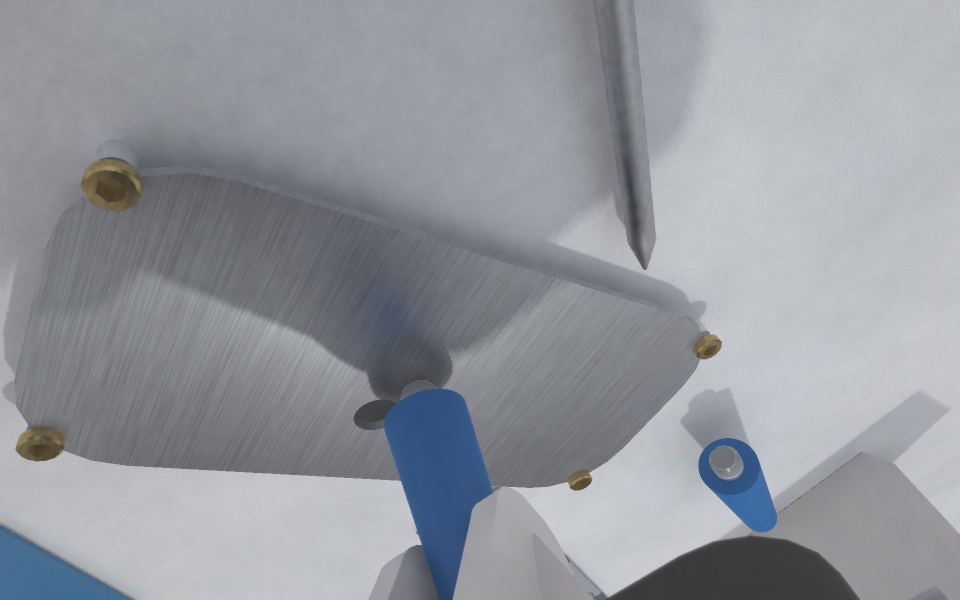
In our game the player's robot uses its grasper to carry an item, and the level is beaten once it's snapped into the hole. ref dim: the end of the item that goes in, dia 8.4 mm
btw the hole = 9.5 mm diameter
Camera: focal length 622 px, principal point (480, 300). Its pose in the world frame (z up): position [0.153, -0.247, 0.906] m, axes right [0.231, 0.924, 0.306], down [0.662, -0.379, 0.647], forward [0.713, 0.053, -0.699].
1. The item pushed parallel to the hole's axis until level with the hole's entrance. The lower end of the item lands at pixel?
(417, 389)

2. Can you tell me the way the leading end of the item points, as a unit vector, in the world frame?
[0.00, 0.00, -1.00]

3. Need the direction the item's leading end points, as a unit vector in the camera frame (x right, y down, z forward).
[-0.31, -0.65, 0.70]

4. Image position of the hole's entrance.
(377, 415)

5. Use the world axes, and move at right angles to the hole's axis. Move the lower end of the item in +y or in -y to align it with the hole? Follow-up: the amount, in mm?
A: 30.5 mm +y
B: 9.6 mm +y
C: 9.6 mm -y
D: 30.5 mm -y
C

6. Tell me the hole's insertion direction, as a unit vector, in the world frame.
[0.00, 0.00, -1.00]

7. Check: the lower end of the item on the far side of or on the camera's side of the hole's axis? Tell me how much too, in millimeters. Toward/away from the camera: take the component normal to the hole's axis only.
4.3 mm to the camera's side

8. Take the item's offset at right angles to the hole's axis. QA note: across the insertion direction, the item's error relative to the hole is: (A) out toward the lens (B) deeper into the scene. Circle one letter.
A

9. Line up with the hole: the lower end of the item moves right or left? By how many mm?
9.1 mm left

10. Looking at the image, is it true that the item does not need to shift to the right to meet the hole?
Yes

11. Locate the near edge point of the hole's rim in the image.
(372, 401)

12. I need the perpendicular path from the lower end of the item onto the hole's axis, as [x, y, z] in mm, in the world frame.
[2.8, -9.6, 0.0]

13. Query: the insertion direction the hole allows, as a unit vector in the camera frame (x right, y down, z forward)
[-0.31, -0.65, 0.70]

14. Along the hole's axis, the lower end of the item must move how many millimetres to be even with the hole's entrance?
0.5 mm

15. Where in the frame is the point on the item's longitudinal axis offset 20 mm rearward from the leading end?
(443, 474)

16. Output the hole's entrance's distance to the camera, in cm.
13.1 cm

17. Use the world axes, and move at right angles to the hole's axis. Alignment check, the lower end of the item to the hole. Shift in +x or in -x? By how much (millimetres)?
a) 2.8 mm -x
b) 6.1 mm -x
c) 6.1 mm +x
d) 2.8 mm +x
d

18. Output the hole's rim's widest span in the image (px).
48

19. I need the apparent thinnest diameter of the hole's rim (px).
29

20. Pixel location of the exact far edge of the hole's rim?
(381, 428)

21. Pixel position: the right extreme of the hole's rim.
(399, 408)
